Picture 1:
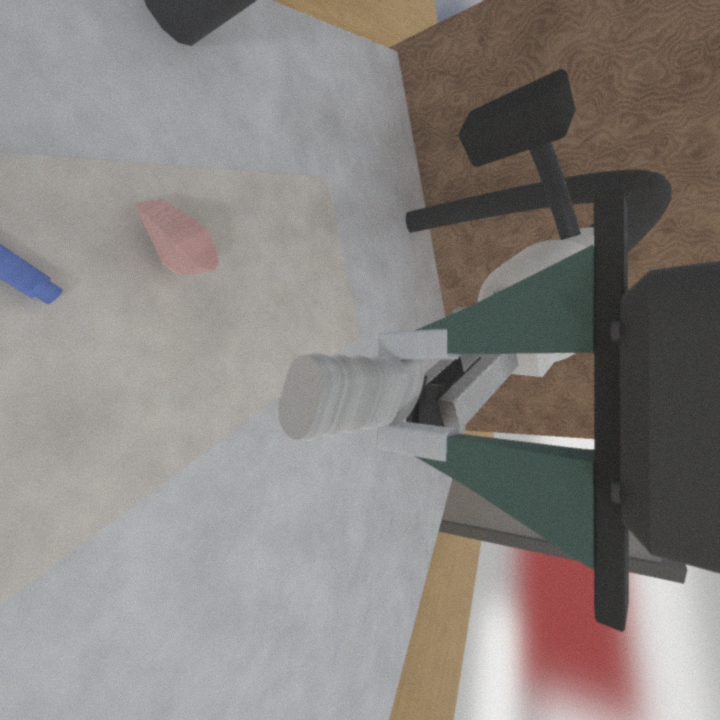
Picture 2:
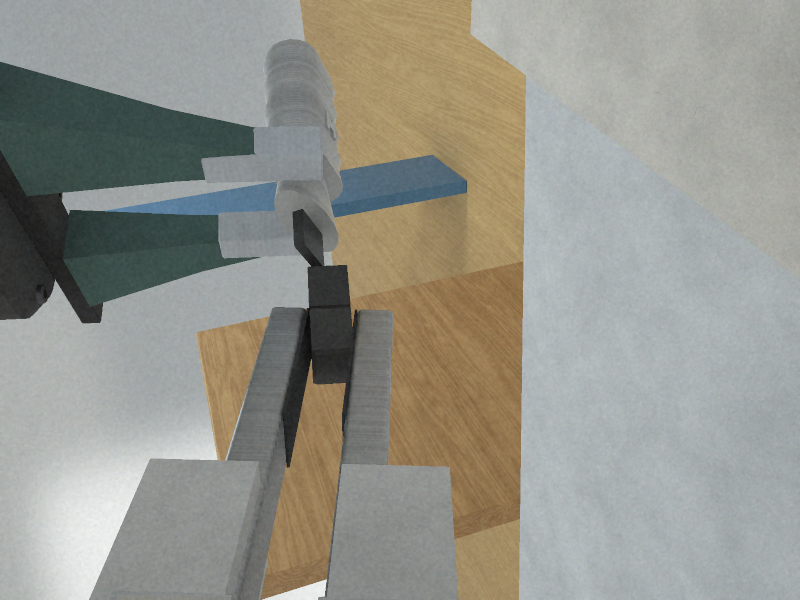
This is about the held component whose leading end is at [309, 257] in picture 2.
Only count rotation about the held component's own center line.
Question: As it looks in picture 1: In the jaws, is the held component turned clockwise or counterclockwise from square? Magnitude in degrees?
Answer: clockwise, 23.0 deg
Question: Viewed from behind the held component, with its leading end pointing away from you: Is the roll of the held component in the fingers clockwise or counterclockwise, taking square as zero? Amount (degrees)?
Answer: clockwise, 23.0 deg
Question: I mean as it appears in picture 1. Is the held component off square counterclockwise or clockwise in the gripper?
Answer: clockwise
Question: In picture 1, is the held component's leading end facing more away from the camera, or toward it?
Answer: away
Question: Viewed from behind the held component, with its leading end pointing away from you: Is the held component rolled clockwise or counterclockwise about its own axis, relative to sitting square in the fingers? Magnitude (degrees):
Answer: clockwise, 23.0 deg
